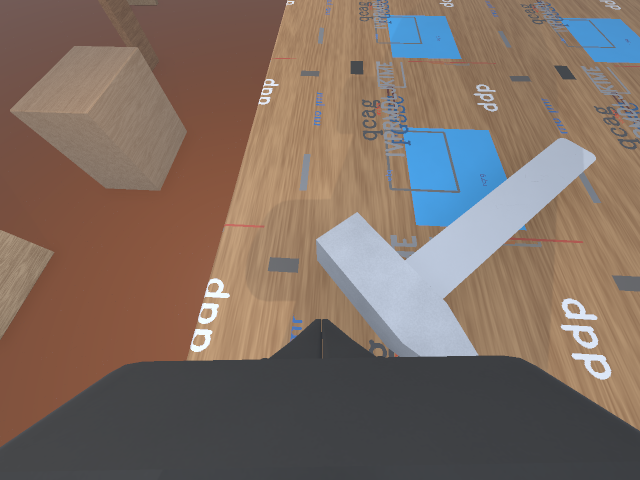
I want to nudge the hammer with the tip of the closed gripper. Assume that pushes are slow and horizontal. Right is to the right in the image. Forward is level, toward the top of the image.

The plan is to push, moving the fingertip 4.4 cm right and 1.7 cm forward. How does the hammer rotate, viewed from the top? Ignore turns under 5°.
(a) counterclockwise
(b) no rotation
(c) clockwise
b
